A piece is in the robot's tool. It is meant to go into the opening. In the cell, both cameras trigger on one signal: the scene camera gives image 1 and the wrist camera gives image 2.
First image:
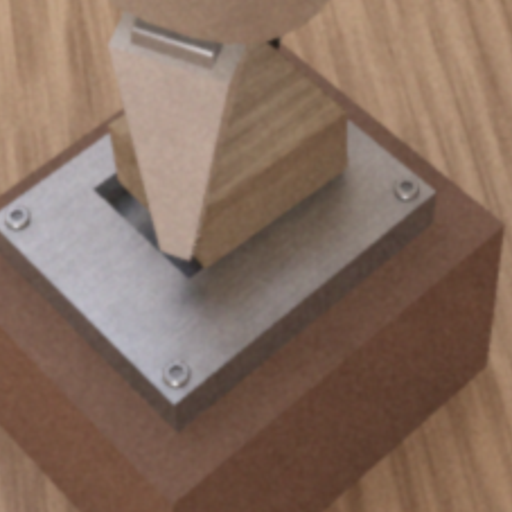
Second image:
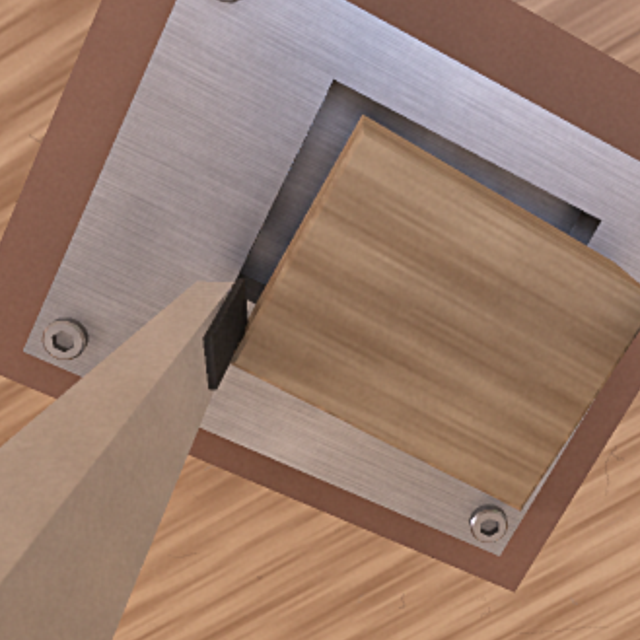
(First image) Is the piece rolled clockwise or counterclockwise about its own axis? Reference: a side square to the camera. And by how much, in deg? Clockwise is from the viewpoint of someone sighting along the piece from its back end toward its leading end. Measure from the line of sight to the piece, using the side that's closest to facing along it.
counterclockwise, 35°
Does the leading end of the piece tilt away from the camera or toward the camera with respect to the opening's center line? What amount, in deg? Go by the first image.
toward, 1°
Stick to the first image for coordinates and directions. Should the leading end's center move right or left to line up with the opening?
left
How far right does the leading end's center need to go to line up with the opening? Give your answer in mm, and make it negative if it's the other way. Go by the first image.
-5.9
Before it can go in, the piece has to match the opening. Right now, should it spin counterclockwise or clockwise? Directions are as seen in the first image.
counterclockwise
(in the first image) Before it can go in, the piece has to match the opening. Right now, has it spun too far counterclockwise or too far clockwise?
clockwise
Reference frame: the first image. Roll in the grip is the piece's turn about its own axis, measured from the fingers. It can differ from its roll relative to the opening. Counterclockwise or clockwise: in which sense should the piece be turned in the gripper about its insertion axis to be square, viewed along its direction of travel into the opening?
Counterclockwise
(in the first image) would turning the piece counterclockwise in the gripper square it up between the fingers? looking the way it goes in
yes
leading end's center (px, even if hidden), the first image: (233,175)
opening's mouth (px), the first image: (211,179)
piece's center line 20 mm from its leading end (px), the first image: (228,128)
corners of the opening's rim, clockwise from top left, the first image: (92,189), (231,87), (329,170), (188,279)
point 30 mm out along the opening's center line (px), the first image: (205,110)
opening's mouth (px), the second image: (416,256)
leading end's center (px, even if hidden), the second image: (433,286)
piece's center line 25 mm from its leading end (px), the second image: (447,333)
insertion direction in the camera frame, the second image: [-0.07, -0.27, 0.96]
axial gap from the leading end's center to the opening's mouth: 0.7 mm
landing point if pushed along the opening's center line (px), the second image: (433,285)
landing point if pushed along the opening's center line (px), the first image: (233,176)
